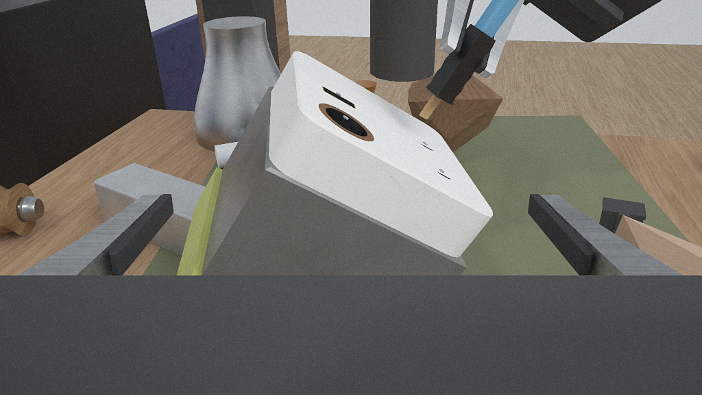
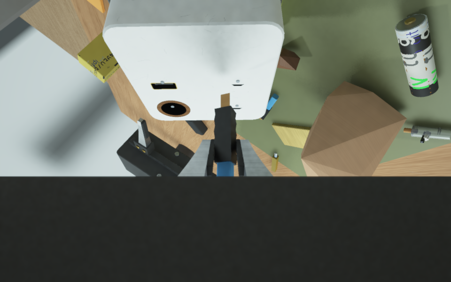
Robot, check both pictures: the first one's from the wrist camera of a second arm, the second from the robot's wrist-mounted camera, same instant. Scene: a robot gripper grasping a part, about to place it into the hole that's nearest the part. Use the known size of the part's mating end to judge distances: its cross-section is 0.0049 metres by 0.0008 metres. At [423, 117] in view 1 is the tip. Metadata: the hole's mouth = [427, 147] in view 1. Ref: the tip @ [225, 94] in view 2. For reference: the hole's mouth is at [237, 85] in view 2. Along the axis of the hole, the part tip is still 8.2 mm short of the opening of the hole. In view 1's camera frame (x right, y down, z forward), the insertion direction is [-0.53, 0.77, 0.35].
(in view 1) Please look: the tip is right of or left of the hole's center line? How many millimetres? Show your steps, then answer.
Tip at [423, 117], hole at [427, 147]
Gap along the axis ≈ 8.2 mm
Pushed straight in, it lands at [411, 135]
Its miss has a component of 19.8 px left
Scale that way ≈ 2.66 px/mm
Offset = 19.8 / 2.66 = 7.4 mm
Answer: left, 7.4 mm
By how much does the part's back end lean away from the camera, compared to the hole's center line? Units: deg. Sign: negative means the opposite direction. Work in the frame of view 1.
0
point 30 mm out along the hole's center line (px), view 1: [475, 79]
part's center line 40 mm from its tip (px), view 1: [490, 22]
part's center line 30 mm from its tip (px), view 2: [225, 150]
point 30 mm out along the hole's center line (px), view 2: [238, 137]
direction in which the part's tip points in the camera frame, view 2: [0.00, -0.92, 0.39]
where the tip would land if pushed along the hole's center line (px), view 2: [225, 80]
